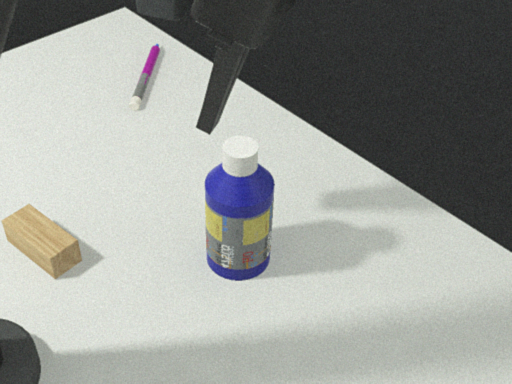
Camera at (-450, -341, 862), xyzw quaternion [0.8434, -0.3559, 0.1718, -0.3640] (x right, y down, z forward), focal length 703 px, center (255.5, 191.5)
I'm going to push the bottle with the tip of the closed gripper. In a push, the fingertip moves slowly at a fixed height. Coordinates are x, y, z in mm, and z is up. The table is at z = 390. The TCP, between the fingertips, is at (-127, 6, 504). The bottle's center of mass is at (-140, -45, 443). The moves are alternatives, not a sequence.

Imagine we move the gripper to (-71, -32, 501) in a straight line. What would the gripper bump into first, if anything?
Nothing

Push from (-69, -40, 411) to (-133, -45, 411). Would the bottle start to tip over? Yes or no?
No

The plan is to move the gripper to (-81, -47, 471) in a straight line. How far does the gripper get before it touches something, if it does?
All the way

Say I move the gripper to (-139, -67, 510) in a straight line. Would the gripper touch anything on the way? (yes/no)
yes

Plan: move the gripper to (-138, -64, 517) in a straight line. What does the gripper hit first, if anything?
The bottle
